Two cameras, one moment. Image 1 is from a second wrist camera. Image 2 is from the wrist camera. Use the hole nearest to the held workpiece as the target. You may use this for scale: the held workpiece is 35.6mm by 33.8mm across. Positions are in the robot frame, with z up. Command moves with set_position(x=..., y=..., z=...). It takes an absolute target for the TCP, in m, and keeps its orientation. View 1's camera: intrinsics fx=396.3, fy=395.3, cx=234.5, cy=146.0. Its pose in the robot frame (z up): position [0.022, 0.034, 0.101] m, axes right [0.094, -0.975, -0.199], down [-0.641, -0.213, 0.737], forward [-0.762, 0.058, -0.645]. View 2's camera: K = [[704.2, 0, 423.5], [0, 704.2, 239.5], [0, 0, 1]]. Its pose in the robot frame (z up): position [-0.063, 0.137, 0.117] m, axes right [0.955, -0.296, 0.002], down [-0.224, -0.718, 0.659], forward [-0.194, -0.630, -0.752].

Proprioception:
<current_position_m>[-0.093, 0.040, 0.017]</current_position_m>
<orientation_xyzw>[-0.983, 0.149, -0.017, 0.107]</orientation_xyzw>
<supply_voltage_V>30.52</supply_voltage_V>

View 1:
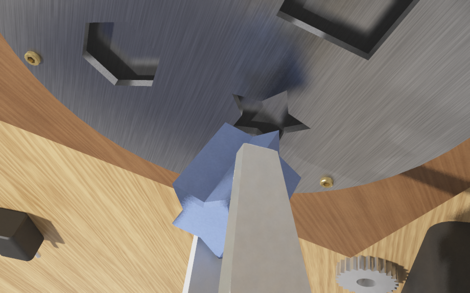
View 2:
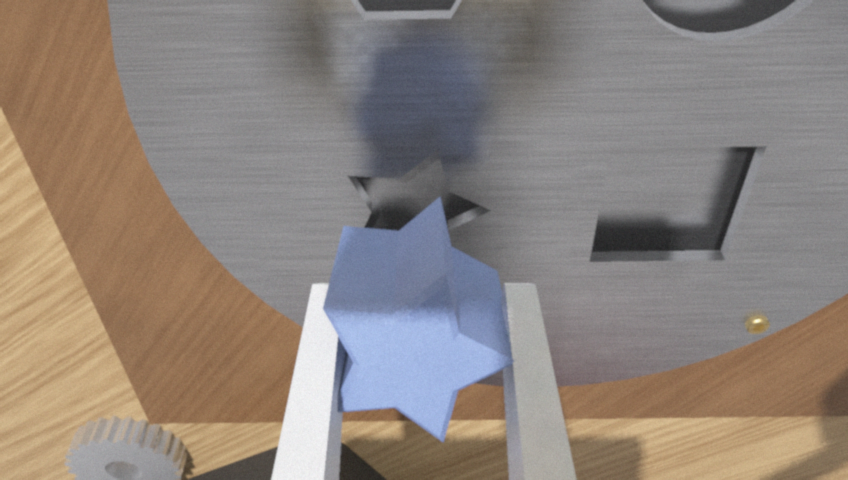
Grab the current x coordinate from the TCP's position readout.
-0.093

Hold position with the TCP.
set_position(x=-0.093, y=0.040, z=0.017)

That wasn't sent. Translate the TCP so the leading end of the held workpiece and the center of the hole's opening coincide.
set_position(x=-0.093, y=0.040, z=-0.004)
